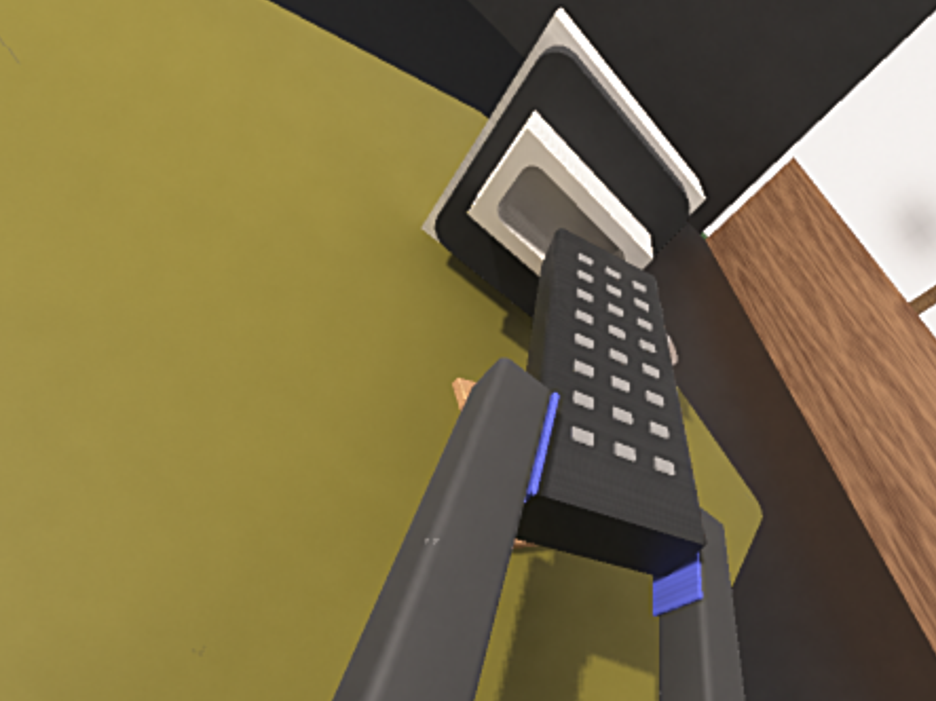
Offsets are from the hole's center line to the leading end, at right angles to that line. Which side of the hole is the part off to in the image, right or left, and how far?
Right, 14.4 mm
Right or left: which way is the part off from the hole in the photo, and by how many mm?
Right, 14.4 mm
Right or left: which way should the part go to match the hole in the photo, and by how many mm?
Left, 14.4 mm
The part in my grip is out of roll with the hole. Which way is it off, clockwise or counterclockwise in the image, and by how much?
Counterclockwise, by 16°.
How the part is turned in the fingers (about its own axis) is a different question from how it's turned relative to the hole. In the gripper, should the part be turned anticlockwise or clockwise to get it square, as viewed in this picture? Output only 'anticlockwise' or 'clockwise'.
clockwise
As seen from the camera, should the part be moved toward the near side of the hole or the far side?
near
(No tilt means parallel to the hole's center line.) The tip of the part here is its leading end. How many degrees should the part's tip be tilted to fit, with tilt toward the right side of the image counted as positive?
2°
